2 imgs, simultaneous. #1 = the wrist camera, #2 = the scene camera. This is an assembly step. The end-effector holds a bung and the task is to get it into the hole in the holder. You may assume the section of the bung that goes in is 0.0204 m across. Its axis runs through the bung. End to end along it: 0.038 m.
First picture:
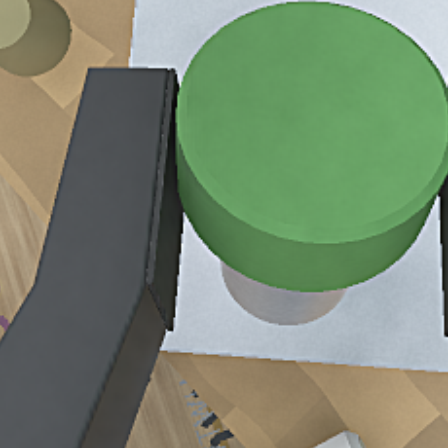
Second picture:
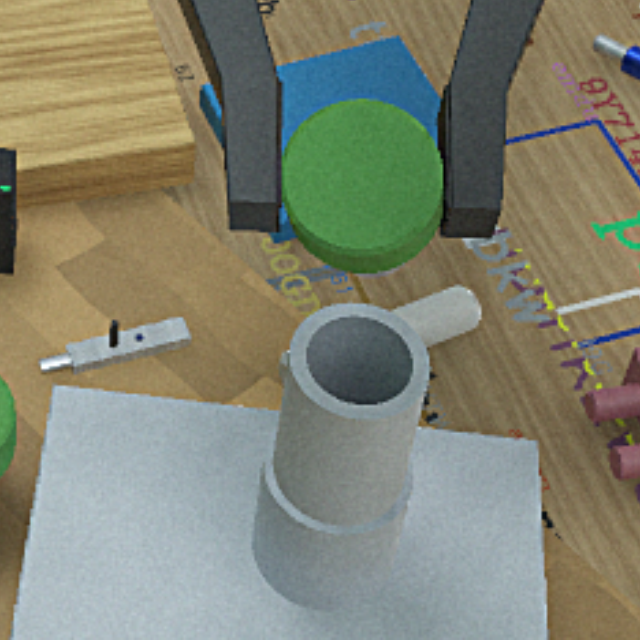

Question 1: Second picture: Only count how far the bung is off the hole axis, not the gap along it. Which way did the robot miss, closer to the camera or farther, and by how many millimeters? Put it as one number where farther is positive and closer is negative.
+11.4 mm
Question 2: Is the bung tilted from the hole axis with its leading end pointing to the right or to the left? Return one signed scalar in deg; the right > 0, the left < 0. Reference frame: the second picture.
5.6
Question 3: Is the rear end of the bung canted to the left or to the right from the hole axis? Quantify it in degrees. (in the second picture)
left, 5.6 degrees
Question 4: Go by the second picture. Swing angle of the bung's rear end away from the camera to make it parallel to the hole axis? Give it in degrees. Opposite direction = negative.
25.6
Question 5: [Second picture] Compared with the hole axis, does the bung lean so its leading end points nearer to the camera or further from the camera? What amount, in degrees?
further, 25.6 degrees
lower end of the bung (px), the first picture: (287, 261)
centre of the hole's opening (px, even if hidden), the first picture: (304, 183)
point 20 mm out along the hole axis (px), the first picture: (290, 174)
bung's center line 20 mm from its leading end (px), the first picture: (301, 191)
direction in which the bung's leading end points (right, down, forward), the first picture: [-0.11, 0.56, 0.82]
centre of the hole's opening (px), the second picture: (359, 359)
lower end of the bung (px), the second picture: (371, 233)
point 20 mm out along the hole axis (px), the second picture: (371, 297)
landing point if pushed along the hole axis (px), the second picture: (356, 312)
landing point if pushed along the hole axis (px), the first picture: (304, 259)
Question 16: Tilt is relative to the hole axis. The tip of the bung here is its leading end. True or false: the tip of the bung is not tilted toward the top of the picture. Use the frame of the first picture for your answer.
True
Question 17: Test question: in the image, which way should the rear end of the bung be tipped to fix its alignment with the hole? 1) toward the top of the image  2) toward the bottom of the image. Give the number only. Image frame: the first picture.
2
